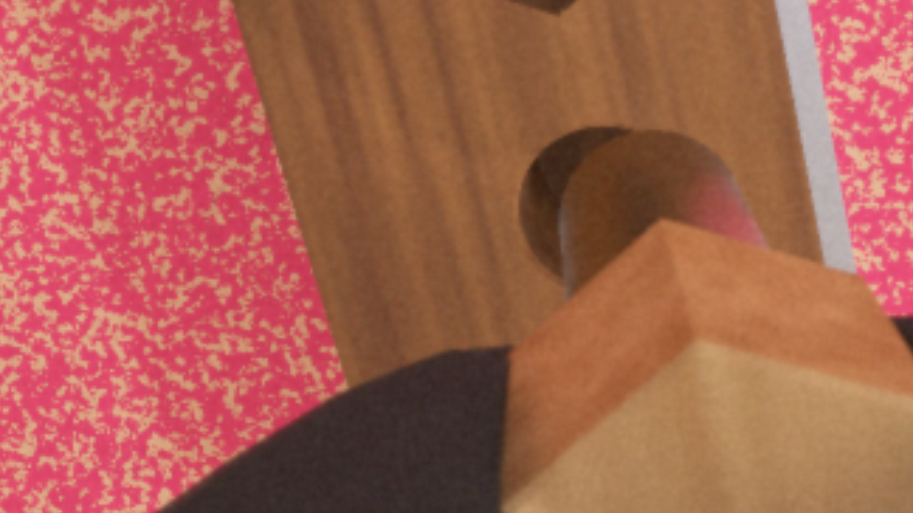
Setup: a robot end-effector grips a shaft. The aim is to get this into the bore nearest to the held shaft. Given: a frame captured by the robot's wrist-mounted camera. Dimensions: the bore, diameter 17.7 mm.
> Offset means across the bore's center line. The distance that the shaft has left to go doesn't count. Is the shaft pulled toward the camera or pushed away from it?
pulled

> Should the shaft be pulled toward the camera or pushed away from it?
pushed

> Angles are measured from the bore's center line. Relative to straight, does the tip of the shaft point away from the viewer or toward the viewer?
away

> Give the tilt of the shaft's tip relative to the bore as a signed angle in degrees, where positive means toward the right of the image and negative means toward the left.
-6°

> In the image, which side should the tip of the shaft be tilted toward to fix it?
Right

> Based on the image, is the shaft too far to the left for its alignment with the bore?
No

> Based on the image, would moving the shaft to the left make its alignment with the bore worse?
No
